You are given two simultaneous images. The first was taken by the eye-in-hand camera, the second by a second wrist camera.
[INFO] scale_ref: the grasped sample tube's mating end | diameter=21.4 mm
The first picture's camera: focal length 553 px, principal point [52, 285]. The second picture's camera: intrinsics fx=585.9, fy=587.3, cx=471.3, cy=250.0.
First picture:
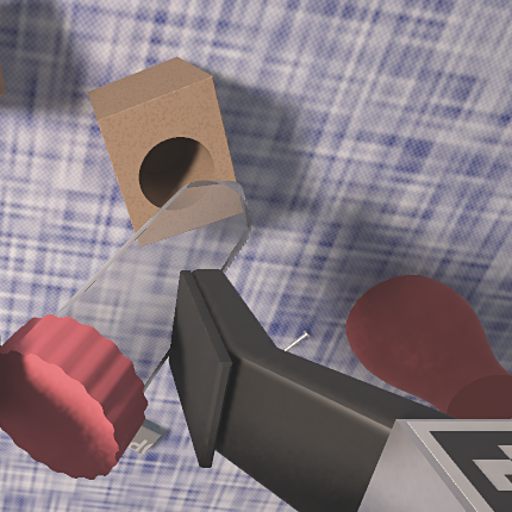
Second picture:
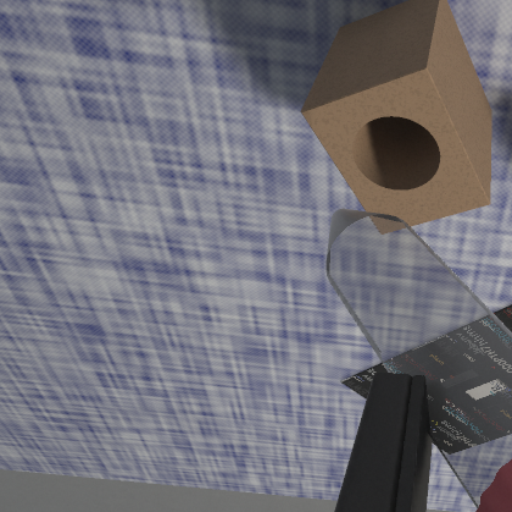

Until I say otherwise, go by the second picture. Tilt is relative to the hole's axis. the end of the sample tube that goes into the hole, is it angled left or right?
left
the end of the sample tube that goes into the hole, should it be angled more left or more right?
right
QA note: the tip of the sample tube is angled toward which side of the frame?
Left
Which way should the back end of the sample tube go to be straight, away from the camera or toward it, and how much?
Away from the camera, 20 degrees.
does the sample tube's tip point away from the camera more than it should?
yes
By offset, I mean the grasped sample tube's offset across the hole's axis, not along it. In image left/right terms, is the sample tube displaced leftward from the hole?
Yes
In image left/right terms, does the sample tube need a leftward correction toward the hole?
No
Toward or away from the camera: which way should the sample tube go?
Toward the camera
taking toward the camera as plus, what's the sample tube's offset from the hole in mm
-6 mm
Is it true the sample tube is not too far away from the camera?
No
